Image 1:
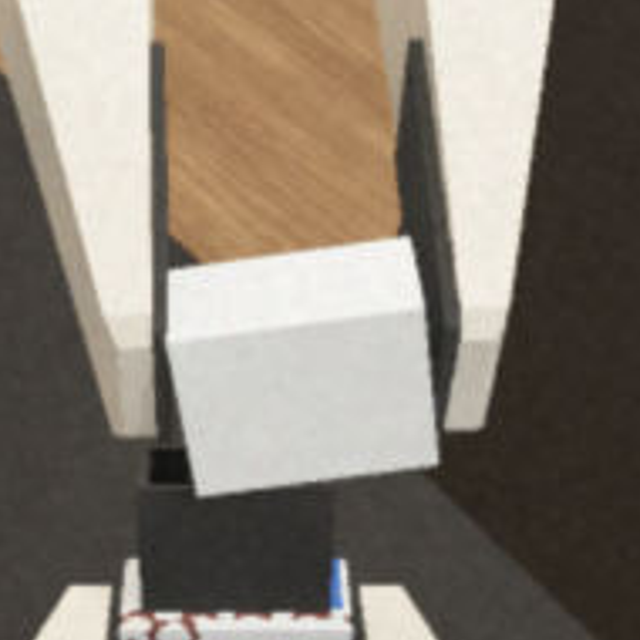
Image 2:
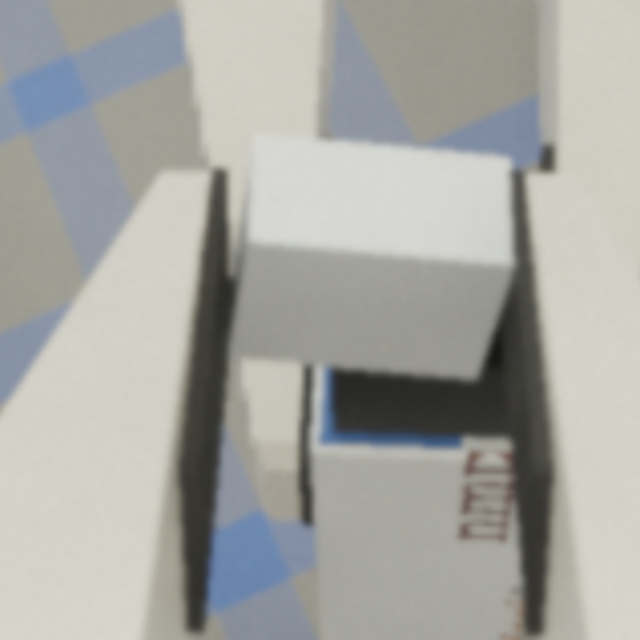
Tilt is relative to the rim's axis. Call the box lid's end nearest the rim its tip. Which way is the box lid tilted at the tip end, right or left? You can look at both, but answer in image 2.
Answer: Left
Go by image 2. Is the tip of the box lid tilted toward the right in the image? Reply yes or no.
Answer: no
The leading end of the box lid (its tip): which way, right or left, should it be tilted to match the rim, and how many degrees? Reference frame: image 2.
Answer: Right, 8°
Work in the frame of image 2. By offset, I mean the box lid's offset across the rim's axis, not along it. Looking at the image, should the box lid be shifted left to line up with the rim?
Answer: No
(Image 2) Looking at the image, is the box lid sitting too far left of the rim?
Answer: Yes
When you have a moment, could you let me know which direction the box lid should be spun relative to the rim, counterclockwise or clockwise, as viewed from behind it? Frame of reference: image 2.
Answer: Clockwise
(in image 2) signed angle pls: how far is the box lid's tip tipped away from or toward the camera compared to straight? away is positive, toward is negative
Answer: -7°
